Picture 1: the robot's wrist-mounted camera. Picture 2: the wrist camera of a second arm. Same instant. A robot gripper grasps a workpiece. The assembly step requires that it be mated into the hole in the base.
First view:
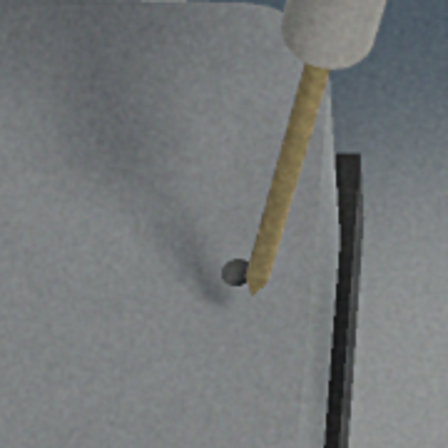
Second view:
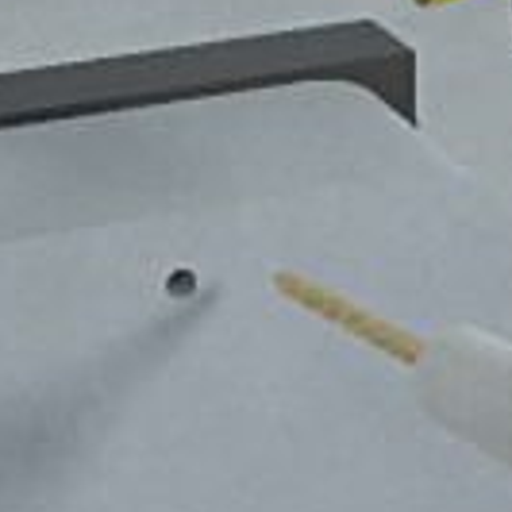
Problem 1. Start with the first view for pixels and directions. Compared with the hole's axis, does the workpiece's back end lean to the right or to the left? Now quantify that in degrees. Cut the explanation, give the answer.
right, 12°

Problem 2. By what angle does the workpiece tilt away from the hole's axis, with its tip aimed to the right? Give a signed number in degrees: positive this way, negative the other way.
-12

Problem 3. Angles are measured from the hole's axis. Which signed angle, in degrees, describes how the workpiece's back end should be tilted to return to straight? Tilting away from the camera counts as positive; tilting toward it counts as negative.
+4°

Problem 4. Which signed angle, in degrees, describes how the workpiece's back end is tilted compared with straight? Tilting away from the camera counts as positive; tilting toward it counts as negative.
-4°

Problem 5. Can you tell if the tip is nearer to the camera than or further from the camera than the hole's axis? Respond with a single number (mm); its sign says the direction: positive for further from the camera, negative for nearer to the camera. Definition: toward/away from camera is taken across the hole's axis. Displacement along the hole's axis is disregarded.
-7.5

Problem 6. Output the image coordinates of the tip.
[252, 294]

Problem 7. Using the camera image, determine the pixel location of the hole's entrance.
[237, 272]

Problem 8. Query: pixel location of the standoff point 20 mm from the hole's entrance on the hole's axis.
[221, 152]

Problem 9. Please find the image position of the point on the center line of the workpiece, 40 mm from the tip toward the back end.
[324, 42]

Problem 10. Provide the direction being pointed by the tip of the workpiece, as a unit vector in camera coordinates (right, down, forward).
[-0.23, 0.67, 0.70]

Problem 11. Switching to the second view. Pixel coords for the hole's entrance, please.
[181, 283]

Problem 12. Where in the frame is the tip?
[275, 275]

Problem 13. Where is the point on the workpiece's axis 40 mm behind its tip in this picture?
[450, 372]

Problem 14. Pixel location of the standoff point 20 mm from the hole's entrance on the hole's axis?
[246, 373]

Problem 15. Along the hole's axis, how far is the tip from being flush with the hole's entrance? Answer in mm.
7.4 mm

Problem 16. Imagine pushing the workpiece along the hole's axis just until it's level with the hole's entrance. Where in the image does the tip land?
[250, 246]

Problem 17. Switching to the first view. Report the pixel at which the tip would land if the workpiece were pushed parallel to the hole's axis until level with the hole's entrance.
[257, 336]

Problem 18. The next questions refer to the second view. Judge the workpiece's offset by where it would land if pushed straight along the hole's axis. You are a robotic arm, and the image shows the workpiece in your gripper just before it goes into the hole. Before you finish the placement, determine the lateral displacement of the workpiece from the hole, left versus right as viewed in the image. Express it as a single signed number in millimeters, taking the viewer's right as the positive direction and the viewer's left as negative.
+7.0 mm
